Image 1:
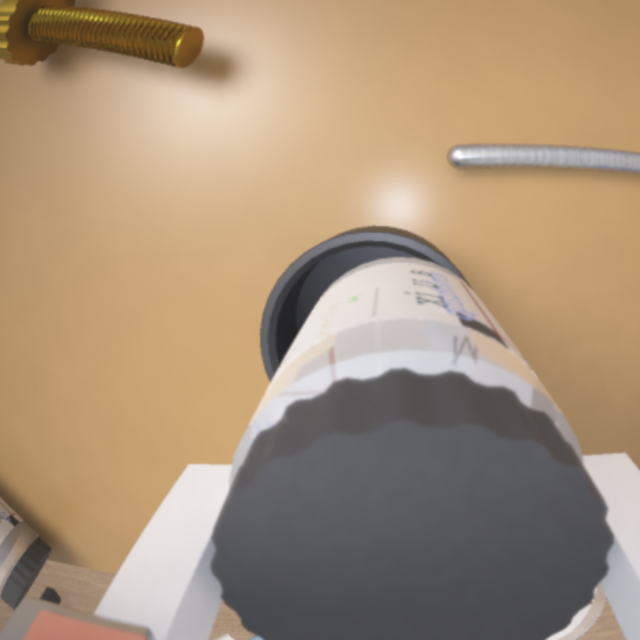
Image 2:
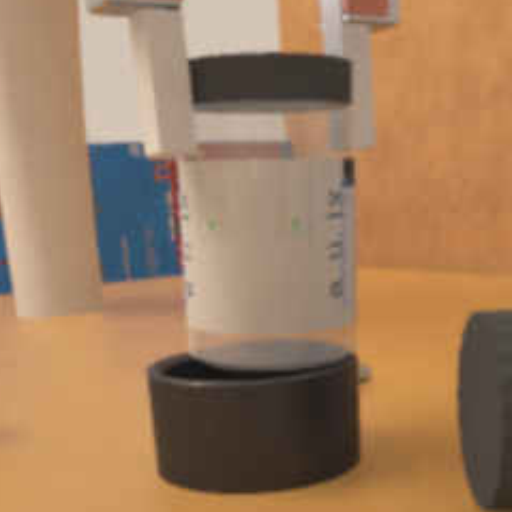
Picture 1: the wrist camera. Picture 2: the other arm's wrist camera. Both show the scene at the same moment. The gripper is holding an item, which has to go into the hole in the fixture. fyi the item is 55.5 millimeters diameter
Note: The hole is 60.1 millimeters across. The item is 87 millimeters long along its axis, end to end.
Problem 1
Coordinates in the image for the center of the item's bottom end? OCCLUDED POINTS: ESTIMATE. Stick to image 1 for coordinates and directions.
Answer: x=399, y=348
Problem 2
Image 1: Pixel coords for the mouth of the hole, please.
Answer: x=371, y=347
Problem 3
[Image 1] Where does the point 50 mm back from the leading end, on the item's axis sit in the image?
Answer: x=404, y=441
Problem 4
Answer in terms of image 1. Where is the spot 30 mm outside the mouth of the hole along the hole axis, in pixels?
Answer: x=364, y=388
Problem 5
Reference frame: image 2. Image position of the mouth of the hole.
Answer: x=252, y=360
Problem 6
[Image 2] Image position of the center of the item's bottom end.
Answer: x=273, y=353
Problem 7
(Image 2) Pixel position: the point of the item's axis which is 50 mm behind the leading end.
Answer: x=268, y=195
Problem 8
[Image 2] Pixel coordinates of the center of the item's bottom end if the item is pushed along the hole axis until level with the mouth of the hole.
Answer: x=273, y=356
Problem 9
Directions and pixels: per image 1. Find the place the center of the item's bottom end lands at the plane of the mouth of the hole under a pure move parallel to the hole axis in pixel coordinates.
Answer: x=399, y=347
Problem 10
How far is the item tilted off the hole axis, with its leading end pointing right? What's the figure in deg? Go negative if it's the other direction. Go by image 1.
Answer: -1
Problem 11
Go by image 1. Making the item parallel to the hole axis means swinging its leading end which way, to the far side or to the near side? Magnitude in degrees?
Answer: Far side, 2 degrees
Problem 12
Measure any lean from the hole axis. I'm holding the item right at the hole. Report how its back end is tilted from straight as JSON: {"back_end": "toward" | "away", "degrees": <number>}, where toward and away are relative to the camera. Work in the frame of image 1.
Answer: {"back_end": "away", "degrees": 2}
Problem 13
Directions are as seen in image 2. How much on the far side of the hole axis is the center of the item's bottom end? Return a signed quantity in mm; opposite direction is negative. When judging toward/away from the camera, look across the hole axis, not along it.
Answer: 4.4
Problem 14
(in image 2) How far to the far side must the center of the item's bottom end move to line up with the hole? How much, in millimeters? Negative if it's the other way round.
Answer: -4.4
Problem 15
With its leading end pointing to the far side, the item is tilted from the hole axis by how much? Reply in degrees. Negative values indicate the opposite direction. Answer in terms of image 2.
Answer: 1
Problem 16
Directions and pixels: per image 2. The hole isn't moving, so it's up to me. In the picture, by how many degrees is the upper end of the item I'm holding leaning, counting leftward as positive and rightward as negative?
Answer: -2°
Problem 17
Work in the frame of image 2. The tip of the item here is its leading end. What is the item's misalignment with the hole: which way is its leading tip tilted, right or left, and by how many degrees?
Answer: Left, 2 degrees
